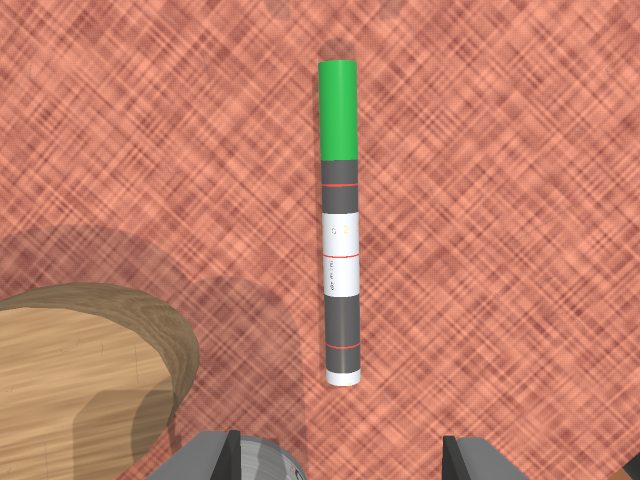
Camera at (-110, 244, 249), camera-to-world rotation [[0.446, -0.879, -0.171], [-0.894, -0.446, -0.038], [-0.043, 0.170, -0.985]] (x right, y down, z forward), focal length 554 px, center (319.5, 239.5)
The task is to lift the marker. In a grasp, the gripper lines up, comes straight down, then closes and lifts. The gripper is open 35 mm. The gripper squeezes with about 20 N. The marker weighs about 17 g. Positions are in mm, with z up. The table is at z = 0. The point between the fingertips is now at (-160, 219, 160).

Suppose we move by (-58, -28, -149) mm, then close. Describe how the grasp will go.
The fingers miss it, and close on air.

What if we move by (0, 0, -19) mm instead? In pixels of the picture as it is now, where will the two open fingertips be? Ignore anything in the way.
(256, 412) and (423, 416)

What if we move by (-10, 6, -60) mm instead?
(247, 363) and (369, 365)

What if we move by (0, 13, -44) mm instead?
(228, 343) and (366, 346)

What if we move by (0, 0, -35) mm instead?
(268, 380) and (415, 383)

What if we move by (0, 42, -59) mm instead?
(145, 279) and (270, 281)

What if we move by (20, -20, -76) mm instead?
(371, 299) and (486, 301)

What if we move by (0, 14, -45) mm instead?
(225, 340) and (362, 343)
